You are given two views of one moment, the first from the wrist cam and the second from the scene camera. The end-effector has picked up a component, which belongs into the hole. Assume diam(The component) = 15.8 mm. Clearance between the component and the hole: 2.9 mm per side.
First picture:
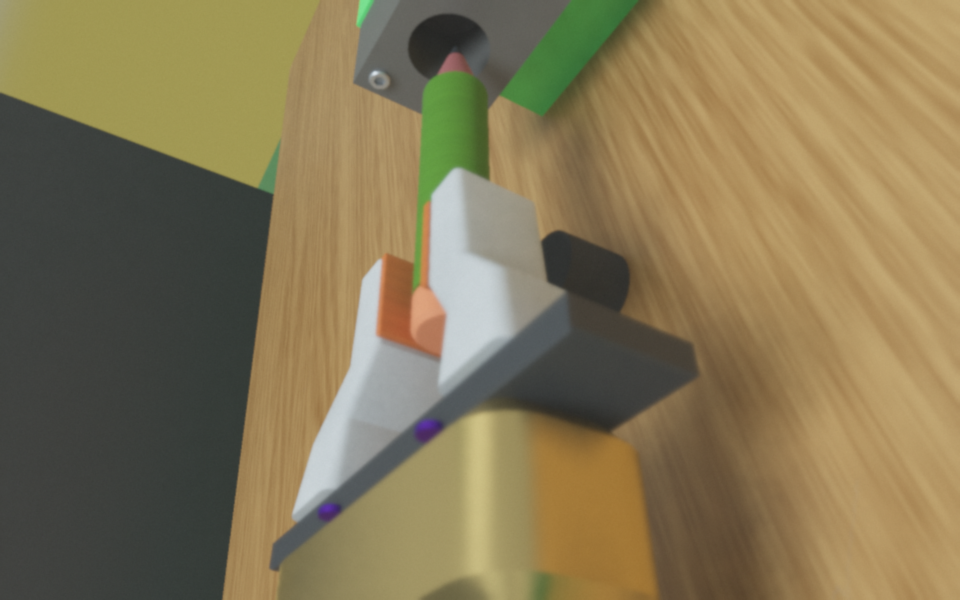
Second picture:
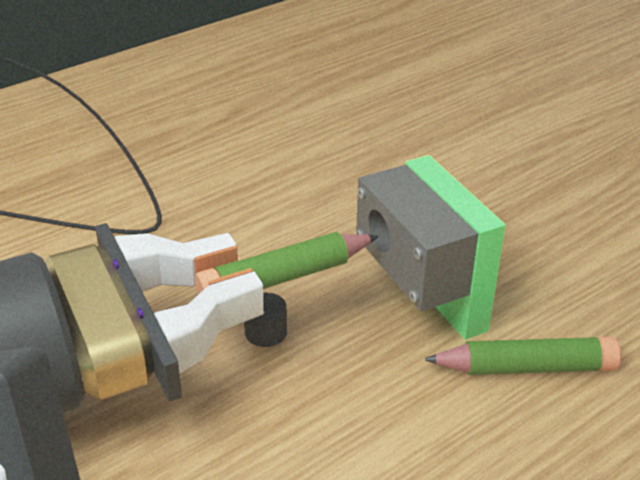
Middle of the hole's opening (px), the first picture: [449, 50]
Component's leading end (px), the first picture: [456, 49]
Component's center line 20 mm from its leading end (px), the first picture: [455, 98]
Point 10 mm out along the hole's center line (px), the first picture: [448, 74]
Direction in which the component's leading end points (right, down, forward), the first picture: [-0.01, -0.80, 0.61]
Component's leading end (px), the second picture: [377, 236]
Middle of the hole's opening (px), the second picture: [379, 231]
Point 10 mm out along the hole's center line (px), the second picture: [360, 236]
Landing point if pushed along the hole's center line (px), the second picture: [381, 235]
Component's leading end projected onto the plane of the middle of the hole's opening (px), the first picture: [456, 43]
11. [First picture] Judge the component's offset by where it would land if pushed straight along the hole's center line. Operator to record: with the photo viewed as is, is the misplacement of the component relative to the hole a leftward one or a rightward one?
Rightward
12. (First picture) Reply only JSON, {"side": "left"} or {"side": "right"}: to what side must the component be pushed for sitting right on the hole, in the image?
{"side": "left"}
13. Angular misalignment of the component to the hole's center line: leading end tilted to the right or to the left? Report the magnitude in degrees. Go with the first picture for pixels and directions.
Right, 0.1°
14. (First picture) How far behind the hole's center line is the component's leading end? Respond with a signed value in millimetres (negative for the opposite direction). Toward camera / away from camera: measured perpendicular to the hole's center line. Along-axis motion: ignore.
-2.1
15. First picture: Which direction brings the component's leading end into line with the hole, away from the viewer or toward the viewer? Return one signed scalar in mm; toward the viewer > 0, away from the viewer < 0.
-2.1
